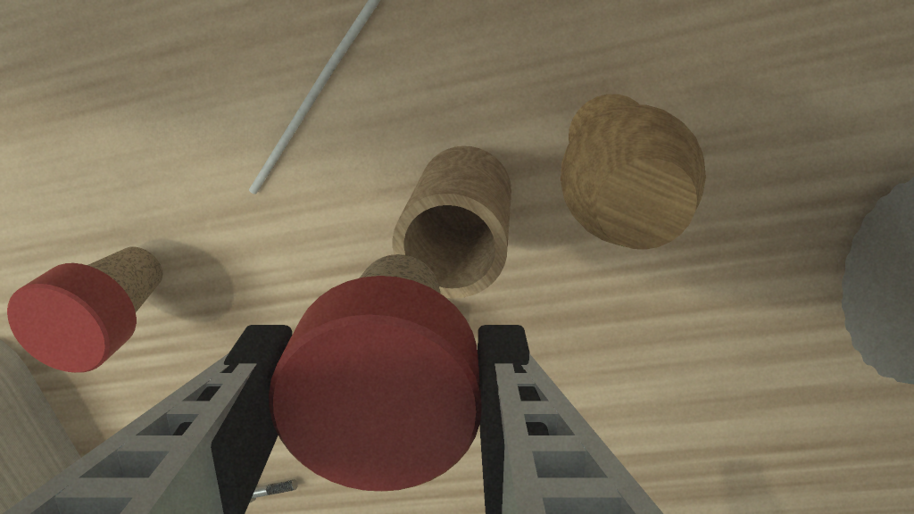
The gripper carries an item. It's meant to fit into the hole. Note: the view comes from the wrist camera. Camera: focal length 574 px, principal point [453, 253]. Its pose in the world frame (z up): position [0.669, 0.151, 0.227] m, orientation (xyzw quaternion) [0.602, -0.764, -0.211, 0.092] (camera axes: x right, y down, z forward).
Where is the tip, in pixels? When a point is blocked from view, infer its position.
[399, 291]
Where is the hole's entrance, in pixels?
[449, 248]
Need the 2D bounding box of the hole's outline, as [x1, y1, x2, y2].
[404, 205, 495, 288]
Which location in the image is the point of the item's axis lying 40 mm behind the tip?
[379, 389]
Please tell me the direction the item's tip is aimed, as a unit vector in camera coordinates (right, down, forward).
[0.00, -0.37, 0.93]
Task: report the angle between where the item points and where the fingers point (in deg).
0°
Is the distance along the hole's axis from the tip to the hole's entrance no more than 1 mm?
no
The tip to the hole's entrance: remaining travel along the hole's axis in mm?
26.1 mm
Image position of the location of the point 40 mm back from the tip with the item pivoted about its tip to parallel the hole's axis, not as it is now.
[355, 402]
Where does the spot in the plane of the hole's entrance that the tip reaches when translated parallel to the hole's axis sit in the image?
[417, 245]
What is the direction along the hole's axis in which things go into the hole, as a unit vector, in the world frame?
[0.00, 0.00, -1.00]
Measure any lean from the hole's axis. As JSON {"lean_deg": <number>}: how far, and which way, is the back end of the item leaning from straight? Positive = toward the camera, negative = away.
{"lean_deg": 6}
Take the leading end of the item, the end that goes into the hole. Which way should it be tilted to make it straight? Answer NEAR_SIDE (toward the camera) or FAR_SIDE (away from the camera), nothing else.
NEAR_SIDE
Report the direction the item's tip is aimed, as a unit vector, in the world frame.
[-0.04, 0.13, -0.99]
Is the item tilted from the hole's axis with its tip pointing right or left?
left
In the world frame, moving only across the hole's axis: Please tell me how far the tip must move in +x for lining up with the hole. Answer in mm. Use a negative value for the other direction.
-2.6
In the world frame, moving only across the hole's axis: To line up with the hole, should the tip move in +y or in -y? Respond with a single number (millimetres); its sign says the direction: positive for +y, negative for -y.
-8.6
